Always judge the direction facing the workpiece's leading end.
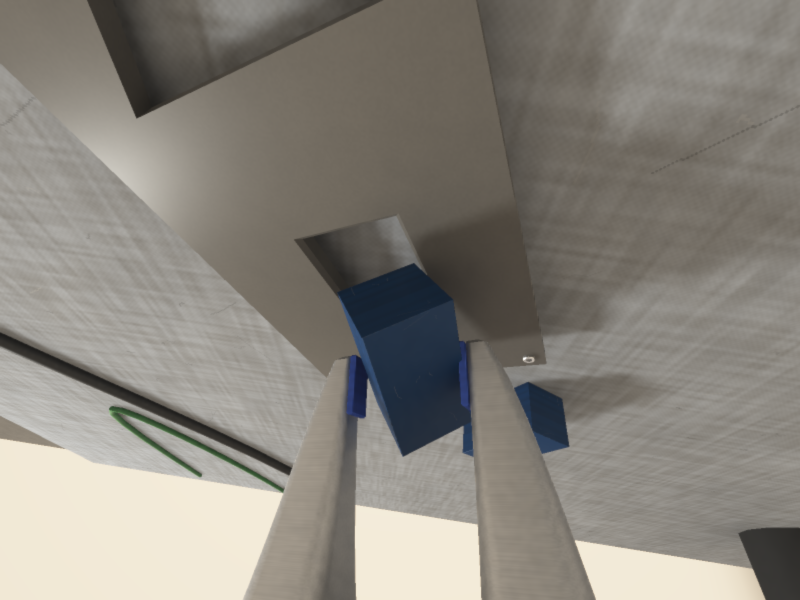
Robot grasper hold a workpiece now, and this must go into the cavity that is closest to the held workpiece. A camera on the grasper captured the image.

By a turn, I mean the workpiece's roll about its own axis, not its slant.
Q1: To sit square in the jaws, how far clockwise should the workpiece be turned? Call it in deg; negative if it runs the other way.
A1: 9.2
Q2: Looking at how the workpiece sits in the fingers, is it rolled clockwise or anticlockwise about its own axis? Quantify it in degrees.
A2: anticlockwise, 9.2 deg
